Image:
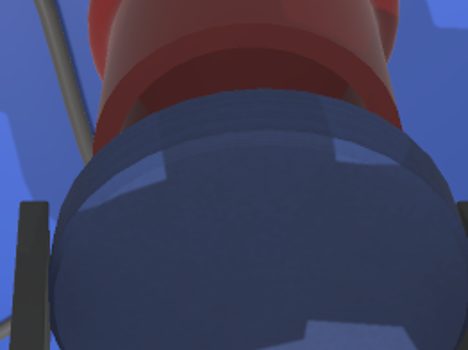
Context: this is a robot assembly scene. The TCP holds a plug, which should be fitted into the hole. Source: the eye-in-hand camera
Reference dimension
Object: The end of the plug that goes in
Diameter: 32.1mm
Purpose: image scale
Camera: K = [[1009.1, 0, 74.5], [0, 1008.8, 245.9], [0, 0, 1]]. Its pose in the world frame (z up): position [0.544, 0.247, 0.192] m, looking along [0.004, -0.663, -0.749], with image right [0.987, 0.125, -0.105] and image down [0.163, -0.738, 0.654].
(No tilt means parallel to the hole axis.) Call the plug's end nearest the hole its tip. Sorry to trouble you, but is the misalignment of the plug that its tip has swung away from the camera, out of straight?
Yes
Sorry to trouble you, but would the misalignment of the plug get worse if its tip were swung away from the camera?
Yes
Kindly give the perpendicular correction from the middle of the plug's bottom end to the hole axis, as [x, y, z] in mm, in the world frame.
[0.0, 0.1, 0.0]
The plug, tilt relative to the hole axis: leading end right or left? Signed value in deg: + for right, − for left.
-1.2
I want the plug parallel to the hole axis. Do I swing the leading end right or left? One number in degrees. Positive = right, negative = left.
1.2
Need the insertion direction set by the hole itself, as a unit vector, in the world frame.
[0.00, 0.00, -1.00]
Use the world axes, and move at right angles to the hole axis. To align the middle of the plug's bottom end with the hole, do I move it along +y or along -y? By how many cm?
0.01 cm +y
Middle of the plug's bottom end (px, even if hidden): [245, 177]
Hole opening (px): [244, 160]
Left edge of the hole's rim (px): [117, 166]
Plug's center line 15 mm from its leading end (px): [250, 252]
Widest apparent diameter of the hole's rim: 259 px
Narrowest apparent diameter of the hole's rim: 207 px
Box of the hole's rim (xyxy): [118, 48, 376, 255]
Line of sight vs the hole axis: 36.1 degrees
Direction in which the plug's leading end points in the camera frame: [0.09, -0.63, 0.78]
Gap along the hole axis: 0.35 cm
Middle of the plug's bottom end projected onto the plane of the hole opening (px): [244, 160]
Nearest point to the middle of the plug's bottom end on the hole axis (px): [245, 176]
